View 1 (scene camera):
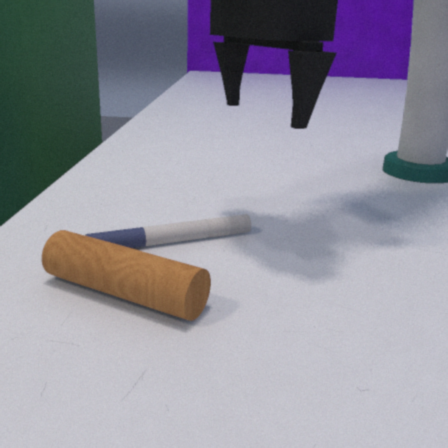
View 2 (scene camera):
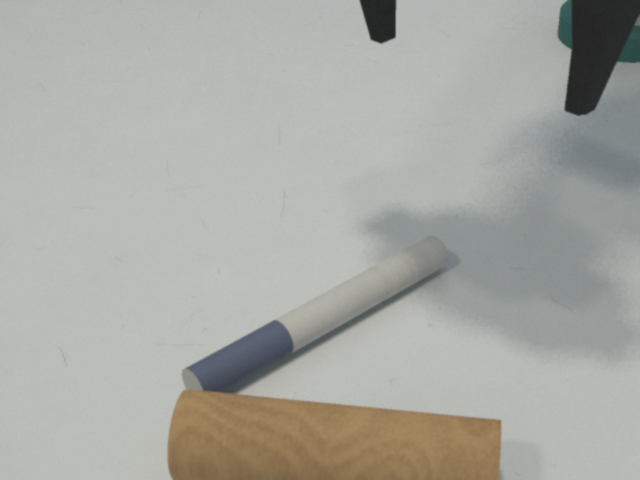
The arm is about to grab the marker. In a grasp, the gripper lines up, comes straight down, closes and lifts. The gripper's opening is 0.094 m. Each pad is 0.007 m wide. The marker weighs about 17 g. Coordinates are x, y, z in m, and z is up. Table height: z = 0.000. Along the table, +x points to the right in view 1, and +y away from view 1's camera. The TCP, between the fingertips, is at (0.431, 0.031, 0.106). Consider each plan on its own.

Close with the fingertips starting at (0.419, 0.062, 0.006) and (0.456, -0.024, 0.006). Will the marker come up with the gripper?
No.

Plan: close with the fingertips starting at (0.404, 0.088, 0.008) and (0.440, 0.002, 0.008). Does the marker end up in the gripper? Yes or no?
Yes

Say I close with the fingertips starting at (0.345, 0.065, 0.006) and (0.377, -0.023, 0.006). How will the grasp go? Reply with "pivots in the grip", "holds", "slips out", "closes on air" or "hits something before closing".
holds
